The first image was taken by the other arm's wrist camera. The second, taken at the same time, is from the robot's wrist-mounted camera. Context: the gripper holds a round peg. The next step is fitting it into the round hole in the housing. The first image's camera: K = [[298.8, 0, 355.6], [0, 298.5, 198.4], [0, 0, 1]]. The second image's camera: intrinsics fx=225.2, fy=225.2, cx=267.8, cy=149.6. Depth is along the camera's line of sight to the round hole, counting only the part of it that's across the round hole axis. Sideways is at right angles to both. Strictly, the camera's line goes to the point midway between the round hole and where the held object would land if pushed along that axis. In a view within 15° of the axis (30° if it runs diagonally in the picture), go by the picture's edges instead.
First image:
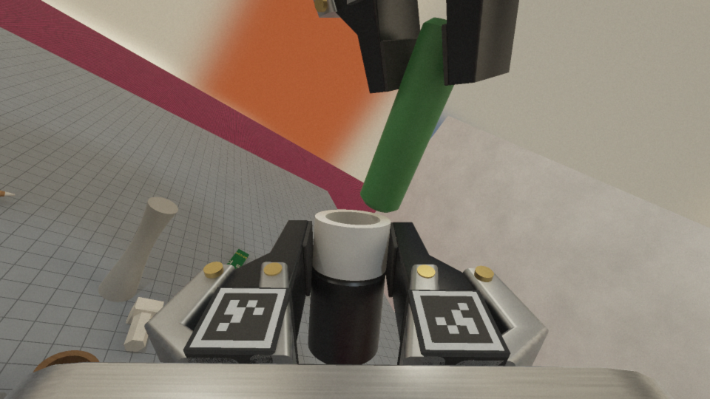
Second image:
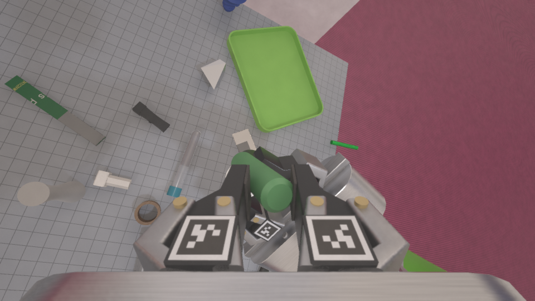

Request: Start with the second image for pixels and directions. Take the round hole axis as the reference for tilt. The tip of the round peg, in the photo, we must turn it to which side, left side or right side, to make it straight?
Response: right
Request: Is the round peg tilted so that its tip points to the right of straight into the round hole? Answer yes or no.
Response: no
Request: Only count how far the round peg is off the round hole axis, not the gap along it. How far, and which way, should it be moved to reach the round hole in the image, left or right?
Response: 6.0 mm right
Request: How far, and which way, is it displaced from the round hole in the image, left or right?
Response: 6.0 mm left
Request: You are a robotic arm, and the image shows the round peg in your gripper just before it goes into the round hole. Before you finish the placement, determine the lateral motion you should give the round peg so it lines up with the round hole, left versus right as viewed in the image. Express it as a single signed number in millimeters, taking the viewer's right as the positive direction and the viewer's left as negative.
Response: +6.0 mm
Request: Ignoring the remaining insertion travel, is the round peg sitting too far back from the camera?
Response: No.
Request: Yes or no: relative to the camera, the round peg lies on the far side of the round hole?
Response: No
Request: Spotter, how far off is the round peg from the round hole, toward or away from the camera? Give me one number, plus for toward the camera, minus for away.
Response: +11.6 mm
